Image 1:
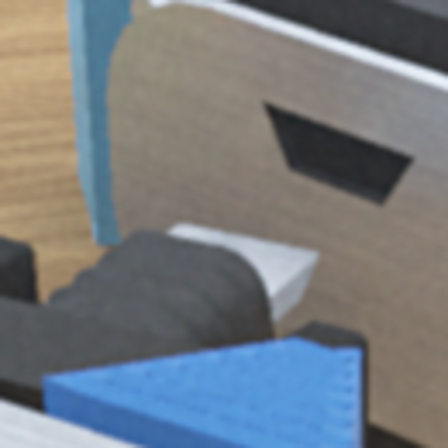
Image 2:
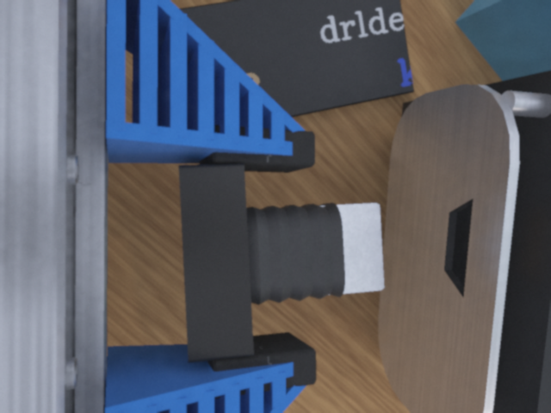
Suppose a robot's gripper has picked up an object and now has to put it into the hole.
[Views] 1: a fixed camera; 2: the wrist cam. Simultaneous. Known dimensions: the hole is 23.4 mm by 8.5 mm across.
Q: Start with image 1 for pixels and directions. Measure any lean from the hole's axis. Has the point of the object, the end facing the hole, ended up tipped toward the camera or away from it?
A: Away from it
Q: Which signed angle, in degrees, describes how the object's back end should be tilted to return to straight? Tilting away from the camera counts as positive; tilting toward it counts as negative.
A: +3°
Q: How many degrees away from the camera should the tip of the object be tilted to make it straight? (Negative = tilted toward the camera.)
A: -3°
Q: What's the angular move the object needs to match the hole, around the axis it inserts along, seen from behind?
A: 8 degrees clockwise
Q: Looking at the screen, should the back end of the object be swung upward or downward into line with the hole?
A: upward
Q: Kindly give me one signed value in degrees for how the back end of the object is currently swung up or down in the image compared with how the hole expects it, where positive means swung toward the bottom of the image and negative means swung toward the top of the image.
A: +3°
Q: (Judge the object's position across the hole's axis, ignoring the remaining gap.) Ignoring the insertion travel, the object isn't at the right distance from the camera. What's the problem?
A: It's too far from the camera.
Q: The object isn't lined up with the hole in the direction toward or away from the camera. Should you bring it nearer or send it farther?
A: Nearer
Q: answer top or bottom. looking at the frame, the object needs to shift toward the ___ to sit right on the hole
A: top
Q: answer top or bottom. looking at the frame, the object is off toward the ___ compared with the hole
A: bottom
